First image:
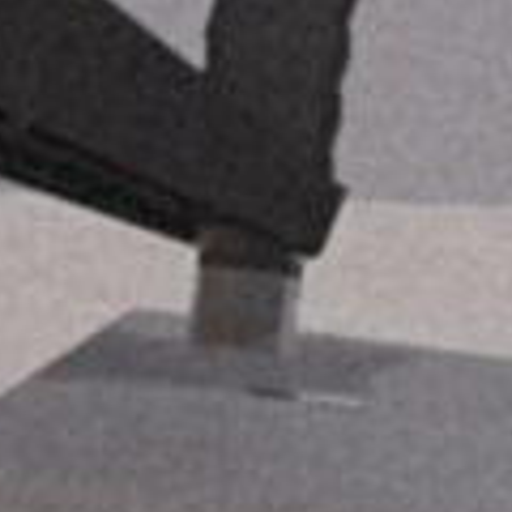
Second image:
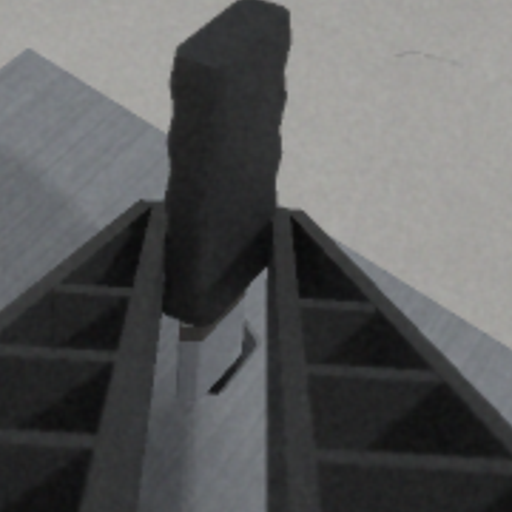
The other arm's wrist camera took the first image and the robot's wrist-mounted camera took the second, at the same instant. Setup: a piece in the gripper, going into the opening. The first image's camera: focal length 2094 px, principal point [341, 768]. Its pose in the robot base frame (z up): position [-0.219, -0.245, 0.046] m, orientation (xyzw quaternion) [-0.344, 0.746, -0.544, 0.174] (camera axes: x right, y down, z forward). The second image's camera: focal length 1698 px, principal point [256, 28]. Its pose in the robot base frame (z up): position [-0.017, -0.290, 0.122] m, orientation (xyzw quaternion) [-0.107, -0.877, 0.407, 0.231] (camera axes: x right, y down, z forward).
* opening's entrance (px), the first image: [302, 397]
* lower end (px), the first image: [237, 348]
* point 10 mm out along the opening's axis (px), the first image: [315, 281]
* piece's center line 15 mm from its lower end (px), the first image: [260, 173]
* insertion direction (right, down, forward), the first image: [-0.11, 0.93, 0.35]
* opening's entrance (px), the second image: [225, 357]
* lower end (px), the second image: [211, 373]
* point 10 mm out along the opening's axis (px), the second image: [260, 282]
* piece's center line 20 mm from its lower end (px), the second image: [224, 181]
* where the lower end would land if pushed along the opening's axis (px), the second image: [199, 400]
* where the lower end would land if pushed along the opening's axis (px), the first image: [233, 389]
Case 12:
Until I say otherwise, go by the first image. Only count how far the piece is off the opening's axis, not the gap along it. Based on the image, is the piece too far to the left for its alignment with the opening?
Yes
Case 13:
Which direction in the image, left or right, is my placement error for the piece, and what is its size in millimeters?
Left, 6.1 mm
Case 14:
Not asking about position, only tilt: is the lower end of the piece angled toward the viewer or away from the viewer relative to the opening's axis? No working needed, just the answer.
toward
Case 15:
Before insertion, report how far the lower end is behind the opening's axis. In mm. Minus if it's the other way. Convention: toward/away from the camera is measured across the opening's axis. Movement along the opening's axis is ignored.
0.1
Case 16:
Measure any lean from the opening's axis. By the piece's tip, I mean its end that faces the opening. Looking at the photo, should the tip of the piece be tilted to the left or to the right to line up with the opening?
To the right.
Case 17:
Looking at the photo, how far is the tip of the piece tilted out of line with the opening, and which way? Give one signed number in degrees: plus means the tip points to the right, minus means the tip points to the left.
-1.8°
